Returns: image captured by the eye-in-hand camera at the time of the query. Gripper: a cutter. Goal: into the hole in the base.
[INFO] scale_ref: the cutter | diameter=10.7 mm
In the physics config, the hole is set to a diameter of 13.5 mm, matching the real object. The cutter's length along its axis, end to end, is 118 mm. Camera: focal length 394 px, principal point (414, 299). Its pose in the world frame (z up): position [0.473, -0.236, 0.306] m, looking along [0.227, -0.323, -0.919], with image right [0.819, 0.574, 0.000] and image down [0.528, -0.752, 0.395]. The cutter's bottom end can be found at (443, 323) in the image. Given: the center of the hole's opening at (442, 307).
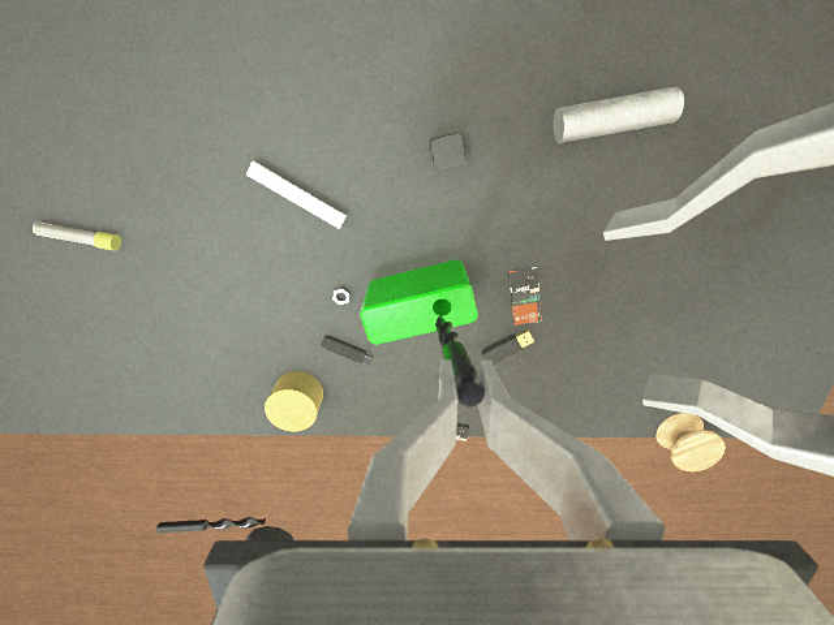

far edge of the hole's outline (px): (443, 316)
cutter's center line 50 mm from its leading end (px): (450, 343)
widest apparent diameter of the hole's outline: 19 px
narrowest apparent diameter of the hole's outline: 18 px
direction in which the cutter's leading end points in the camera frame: [-0.01, -0.15, 0.99]
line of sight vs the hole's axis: 24.7°
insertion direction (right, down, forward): [0.00, -0.39, 0.92]
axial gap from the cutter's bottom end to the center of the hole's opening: 23.3 mm
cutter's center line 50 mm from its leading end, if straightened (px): (449, 366)
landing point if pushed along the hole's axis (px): (440, 308)
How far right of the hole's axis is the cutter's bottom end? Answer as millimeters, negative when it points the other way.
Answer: -0.9
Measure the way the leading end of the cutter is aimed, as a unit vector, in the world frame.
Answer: [0.14, -0.21, -0.97]
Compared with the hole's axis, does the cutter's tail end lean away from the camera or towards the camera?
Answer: towards
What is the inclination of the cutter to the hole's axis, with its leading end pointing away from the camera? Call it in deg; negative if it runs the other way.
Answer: 14.6
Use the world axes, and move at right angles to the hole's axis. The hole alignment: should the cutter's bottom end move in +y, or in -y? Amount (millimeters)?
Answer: +y, 0.9 mm
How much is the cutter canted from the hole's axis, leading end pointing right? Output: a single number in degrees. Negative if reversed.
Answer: -2.8
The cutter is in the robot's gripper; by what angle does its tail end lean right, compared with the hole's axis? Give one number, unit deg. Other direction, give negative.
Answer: 2.8
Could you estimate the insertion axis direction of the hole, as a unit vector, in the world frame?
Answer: [0.00, 0.00, -1.00]
